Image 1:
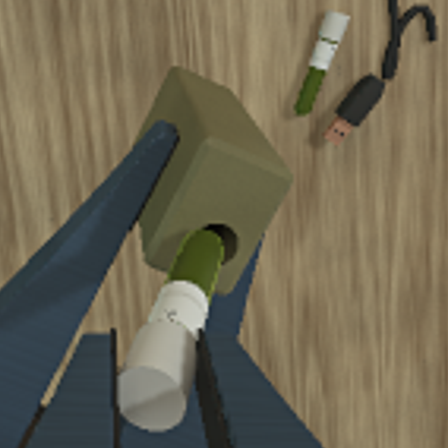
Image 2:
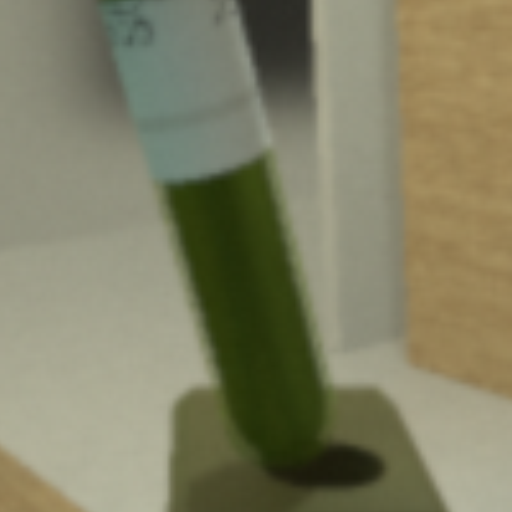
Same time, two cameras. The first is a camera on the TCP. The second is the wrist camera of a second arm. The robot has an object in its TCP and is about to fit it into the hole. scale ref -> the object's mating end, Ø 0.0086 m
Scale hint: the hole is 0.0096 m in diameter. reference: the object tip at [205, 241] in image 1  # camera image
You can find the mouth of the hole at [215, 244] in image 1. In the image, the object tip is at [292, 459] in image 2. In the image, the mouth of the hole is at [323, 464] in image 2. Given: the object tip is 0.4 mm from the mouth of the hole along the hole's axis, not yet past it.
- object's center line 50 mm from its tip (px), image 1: [149, 398]
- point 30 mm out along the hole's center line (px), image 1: [243, 326]
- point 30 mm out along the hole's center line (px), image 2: [332, 67]
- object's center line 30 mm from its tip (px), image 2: [189, 83]
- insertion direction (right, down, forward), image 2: [0.00, 0.98, 0.21]
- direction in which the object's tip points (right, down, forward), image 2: [0.26, 0.91, 0.33]
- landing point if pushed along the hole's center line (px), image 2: [292, 464]
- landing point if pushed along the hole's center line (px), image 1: [204, 240]
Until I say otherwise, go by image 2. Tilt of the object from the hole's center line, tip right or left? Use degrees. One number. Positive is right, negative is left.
+14
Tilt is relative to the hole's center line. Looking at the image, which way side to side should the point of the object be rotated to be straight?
Left
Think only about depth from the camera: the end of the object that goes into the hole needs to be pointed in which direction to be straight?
Toward the camera
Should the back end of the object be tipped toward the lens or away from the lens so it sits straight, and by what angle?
Away from the lens, 9°
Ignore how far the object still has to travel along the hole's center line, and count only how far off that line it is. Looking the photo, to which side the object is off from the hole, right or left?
Left
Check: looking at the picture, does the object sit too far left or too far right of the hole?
Too far left
